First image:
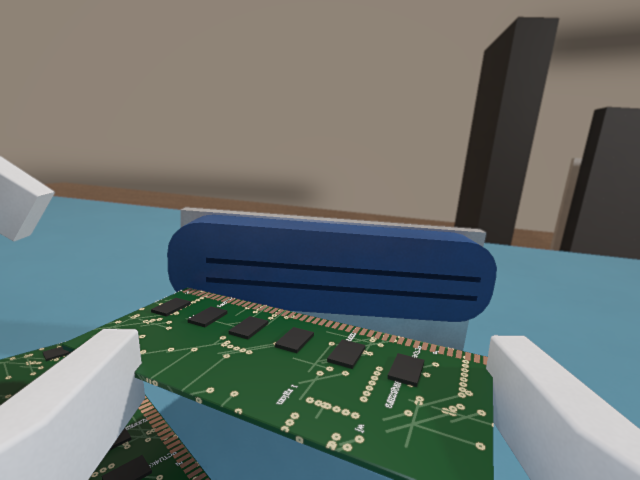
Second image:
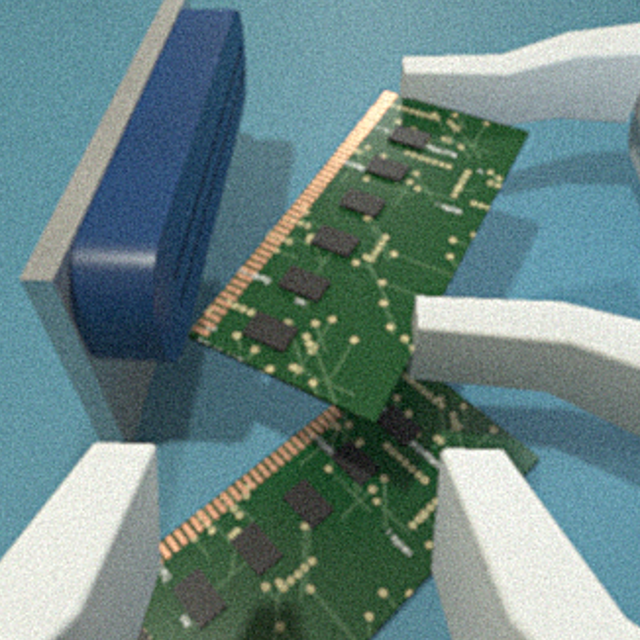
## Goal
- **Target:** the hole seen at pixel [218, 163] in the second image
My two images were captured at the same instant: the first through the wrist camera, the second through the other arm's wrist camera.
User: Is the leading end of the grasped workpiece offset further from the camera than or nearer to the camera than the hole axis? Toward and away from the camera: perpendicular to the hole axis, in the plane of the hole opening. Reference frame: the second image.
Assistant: Nearer

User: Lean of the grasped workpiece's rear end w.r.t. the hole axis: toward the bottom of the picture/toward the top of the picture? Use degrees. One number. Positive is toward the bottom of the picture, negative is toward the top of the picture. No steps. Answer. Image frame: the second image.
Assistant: +16.2

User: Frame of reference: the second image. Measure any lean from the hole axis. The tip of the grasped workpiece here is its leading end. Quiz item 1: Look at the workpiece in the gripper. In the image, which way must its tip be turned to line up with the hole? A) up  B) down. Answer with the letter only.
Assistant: B

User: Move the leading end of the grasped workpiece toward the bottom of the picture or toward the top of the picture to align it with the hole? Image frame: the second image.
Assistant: Up

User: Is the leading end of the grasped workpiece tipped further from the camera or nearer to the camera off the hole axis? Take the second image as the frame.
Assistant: Further

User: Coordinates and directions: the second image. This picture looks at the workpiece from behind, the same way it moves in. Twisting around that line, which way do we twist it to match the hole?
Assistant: Clockwise.

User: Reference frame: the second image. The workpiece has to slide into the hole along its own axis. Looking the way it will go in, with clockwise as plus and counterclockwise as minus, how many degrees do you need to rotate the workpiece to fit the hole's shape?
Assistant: +3.2°
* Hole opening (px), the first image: (342, 289)
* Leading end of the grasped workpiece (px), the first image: (312, 318)
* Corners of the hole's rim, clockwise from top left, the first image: (212, 277), (471, 295), (470, 300), (211, 282)
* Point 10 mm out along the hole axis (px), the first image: (344, 300)
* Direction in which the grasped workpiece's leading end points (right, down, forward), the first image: [0.42, -0.22, 0.88]
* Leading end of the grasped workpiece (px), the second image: (303, 193)
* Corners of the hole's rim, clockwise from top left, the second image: (242, 69), (243, 75), (183, 299), (181, 293)
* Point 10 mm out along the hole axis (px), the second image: (257, 164)
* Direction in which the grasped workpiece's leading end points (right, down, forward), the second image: [-0.88, -0.36, 0.33]
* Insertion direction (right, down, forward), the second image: [-1.00, -0.03, 0.06]
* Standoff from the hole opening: 22 mm
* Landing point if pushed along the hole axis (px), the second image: (212, 191)
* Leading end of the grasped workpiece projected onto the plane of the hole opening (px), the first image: (313, 289)
